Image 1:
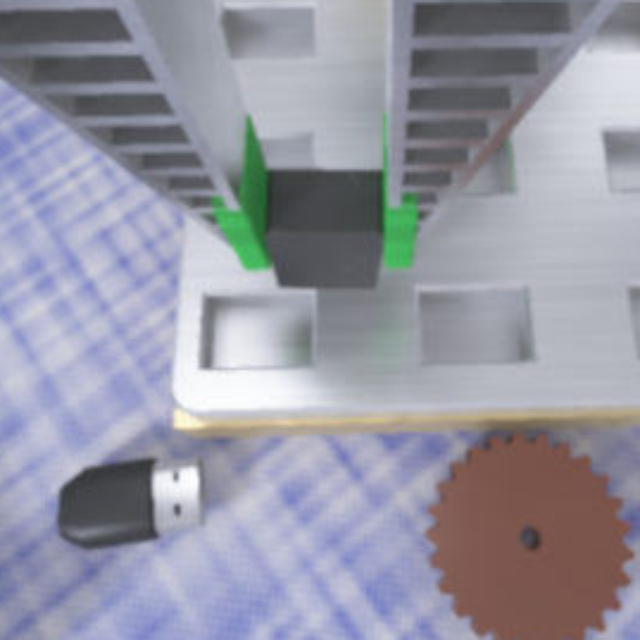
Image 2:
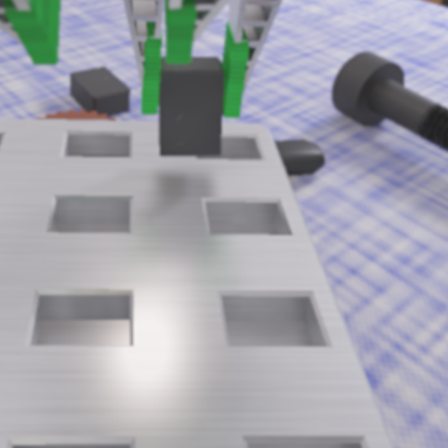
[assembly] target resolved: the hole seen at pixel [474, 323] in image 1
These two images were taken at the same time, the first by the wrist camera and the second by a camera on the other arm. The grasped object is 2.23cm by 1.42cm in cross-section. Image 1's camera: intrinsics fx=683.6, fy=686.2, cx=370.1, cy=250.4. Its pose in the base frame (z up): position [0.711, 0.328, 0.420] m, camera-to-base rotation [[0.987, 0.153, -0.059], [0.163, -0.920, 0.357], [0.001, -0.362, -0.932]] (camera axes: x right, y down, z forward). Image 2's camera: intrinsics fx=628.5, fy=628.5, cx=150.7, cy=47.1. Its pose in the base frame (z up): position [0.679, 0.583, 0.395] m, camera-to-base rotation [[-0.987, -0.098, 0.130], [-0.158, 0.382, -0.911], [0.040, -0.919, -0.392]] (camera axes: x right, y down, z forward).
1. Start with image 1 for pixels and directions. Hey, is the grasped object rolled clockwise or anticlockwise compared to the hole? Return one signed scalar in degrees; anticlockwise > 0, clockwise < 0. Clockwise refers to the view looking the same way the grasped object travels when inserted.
-0.9
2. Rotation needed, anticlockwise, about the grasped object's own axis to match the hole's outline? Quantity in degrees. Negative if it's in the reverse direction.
0.9
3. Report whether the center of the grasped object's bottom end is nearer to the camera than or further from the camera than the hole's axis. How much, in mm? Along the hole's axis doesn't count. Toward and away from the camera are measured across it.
7.8 mm further
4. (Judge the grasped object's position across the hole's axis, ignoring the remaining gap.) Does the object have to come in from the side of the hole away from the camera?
Yes
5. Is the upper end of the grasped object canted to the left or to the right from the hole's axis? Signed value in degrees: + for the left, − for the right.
-2.7
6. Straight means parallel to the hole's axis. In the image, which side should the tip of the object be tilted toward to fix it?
Right
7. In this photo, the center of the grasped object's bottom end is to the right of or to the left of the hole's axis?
Left
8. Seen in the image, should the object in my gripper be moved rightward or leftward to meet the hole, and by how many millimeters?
Rightward, 36.4 mm
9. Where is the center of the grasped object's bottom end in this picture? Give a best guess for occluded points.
(327, 260)
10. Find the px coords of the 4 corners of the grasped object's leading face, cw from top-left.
(285, 235), (370, 236), (371, 285), (283, 285)
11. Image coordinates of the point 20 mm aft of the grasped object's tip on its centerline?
(326, 229)
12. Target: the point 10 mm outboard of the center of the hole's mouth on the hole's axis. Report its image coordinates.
(480, 312)
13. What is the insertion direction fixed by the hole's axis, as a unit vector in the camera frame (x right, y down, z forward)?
[0.00, 0.36, 0.93]
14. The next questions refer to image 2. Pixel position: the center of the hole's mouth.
(97, 143)
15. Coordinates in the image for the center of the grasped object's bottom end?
(188, 147)
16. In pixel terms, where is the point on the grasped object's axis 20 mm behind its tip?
(189, 99)
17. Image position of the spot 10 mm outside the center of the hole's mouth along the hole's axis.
(98, 121)
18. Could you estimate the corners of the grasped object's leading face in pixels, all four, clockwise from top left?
(161, 139), (214, 139), (217, 156), (162, 156)
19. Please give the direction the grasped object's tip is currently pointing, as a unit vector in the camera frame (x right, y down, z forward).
[0.00, 0.93, 0.37]
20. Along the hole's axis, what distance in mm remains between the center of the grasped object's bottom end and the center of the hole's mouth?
7.7 mm
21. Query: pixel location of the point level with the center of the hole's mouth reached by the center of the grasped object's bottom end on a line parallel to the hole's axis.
(187, 165)
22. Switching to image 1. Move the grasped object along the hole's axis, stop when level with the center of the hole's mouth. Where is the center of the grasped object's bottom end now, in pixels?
(329, 271)
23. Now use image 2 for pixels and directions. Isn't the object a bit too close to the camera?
Yes
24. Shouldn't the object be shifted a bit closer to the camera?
No
